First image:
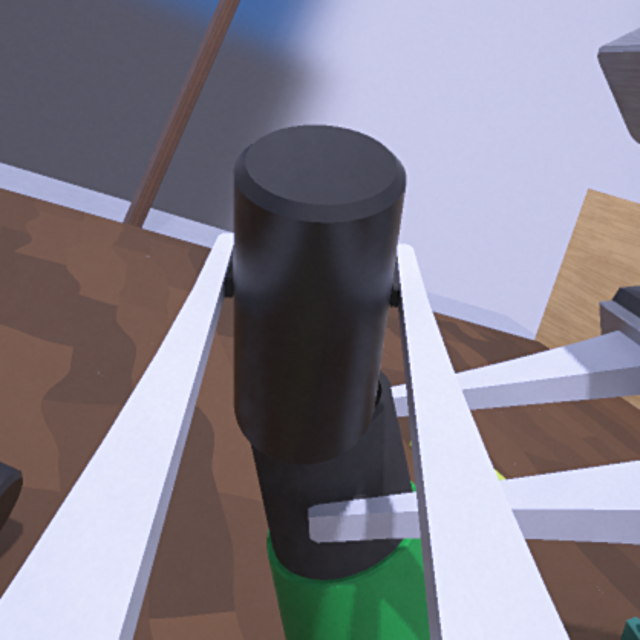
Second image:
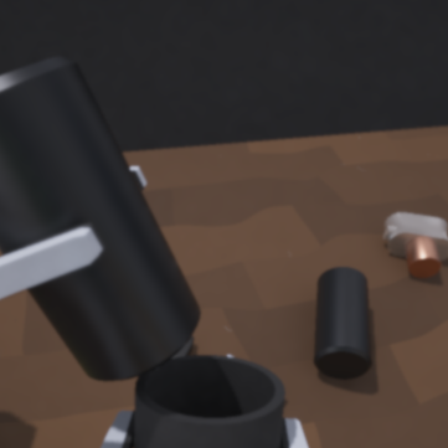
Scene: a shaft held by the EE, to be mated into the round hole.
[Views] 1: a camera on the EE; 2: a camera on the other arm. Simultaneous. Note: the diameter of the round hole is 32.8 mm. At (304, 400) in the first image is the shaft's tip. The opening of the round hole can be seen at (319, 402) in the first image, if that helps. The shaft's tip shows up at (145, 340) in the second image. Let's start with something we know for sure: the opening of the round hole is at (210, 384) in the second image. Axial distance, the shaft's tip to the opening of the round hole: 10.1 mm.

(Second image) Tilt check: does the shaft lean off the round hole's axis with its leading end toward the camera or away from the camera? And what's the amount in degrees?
away, 13°
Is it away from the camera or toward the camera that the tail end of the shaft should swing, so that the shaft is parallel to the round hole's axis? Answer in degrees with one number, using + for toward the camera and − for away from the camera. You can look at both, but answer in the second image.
-13
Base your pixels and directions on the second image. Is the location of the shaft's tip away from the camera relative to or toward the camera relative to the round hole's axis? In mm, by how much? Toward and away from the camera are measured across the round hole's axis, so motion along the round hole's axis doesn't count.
away, 3.3 mm
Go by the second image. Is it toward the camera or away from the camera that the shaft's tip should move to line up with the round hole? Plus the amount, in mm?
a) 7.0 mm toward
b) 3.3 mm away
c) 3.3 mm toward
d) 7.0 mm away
c
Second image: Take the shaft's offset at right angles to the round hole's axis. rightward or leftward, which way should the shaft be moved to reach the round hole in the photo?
rightward
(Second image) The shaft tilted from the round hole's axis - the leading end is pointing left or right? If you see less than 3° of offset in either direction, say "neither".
right
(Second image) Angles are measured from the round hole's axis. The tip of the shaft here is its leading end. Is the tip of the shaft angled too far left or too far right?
Too far right
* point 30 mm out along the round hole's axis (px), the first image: (295, 288)
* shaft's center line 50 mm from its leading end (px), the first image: (317, 220)
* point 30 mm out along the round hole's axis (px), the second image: (217, 268)
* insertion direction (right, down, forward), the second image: [-0.06, 0.97, 0.23]
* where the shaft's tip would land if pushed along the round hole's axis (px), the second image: (145, 377)
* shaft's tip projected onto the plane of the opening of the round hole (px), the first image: (313, 443)
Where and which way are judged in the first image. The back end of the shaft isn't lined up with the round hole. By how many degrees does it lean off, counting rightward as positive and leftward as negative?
+11°
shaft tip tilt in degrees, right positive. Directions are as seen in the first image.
-11
